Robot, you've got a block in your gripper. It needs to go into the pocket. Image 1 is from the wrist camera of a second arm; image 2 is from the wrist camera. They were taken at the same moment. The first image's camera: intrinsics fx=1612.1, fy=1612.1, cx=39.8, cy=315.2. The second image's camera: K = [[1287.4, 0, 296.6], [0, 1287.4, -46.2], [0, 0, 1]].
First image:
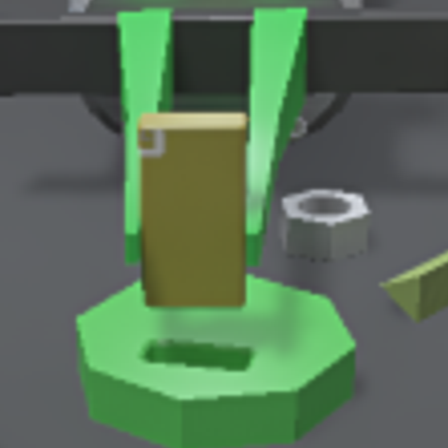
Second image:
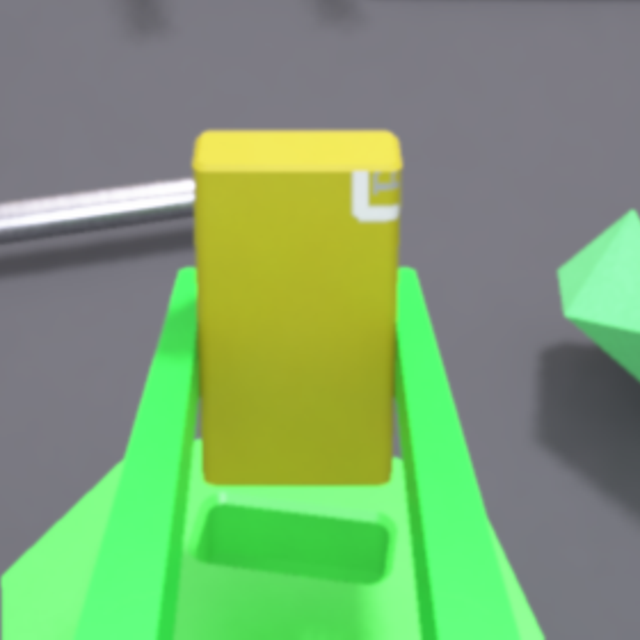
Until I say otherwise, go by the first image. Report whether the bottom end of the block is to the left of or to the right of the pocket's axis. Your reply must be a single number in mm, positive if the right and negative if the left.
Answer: -0.4
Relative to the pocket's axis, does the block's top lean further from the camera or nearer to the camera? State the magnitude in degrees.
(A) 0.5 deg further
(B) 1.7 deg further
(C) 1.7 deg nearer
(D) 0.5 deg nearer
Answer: C
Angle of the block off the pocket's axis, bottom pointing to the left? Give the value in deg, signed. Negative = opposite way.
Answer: -0.5
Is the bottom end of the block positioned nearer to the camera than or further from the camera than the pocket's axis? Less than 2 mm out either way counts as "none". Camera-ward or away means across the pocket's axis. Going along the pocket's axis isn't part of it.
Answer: none
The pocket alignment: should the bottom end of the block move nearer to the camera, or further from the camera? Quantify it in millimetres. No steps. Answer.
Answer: nearer, 1.1 mm
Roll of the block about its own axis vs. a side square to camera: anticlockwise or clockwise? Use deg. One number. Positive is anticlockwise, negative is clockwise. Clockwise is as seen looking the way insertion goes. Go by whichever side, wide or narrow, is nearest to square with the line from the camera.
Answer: -2.9
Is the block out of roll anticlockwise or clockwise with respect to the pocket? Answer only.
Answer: anticlockwise
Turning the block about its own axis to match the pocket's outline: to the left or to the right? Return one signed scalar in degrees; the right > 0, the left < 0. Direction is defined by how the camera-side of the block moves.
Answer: -9.8
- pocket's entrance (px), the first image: [197, 354]
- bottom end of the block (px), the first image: [194, 300]
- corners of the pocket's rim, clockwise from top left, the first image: [150, 339], [253, 349], [245, 370], [140, 359]
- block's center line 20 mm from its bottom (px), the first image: [193, 187]
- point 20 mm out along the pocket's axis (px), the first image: [196, 244]
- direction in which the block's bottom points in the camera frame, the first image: [0.05, 0.88, 0.47]
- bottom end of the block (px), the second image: [297, 463]
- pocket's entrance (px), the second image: [293, 536]
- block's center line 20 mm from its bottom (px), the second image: [297, 270]
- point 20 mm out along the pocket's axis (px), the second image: [291, 359]
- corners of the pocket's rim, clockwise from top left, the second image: [210, 495], [391, 518], [383, 581], [191, 555]
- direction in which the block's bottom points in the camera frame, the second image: [0.00, 0.94, 0.33]
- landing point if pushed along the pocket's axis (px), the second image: [297, 545]
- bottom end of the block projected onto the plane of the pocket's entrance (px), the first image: [194, 351]
